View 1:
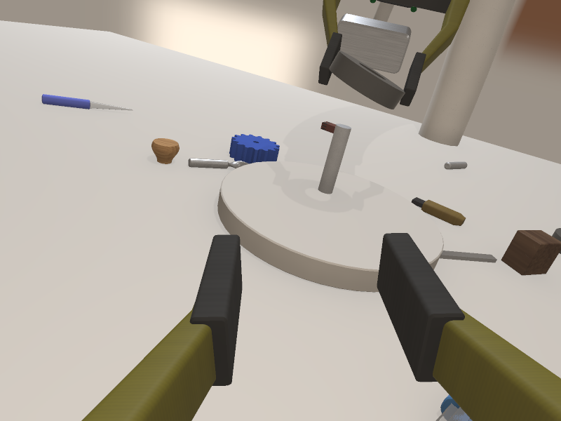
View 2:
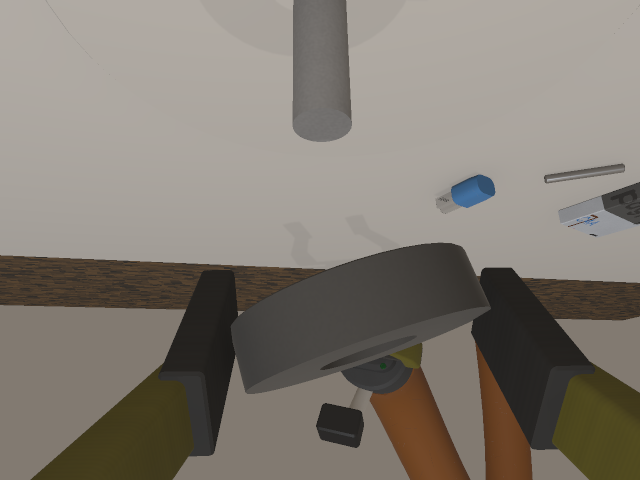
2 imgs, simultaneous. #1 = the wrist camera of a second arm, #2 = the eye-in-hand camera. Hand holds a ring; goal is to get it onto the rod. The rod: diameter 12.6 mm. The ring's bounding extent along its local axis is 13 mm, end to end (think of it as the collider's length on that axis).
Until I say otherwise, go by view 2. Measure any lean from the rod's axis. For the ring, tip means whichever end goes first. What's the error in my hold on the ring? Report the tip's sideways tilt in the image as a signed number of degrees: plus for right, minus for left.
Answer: -17°

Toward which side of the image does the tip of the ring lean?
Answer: Left

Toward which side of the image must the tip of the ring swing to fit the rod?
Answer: Right

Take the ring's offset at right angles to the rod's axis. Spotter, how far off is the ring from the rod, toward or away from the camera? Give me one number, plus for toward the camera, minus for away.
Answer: -19.0 mm

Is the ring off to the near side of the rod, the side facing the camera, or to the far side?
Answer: far

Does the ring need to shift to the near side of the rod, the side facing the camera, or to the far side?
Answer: near

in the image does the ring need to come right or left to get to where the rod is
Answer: left

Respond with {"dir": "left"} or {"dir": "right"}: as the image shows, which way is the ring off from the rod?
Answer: {"dir": "right"}

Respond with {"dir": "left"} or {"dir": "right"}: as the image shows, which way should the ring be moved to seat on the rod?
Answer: {"dir": "left"}
